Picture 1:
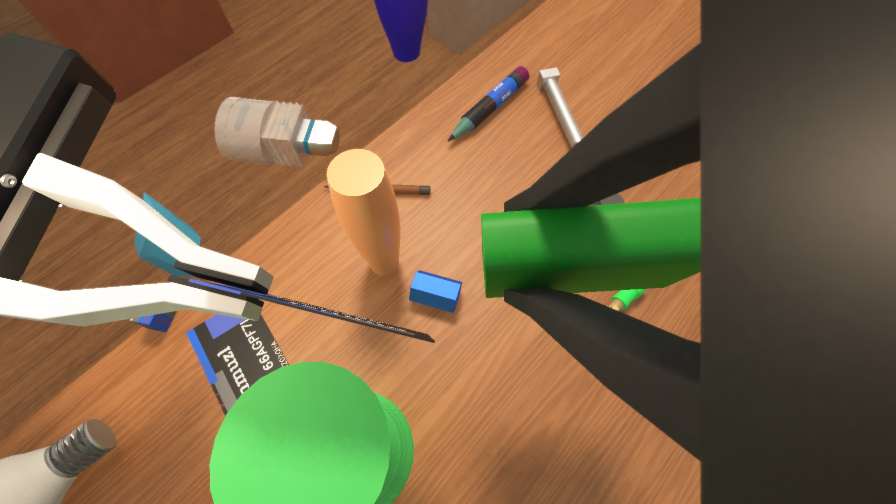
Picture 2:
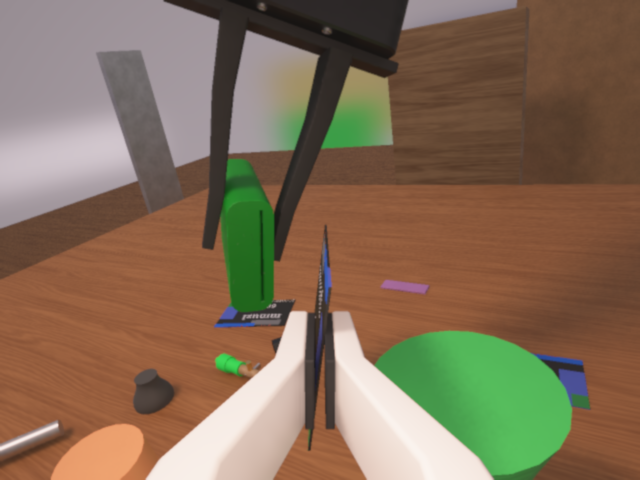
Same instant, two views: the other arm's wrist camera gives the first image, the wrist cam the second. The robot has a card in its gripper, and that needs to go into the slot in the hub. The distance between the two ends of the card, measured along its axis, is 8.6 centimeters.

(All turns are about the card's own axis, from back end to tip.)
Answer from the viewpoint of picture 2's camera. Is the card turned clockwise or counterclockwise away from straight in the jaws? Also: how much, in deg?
clockwise, 6.5°
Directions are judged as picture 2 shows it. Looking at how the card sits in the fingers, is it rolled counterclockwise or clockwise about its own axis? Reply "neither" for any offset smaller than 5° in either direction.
clockwise
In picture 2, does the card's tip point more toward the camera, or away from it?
away
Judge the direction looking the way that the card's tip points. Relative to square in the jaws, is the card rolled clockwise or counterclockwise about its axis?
clockwise
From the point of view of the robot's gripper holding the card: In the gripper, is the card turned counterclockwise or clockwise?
clockwise
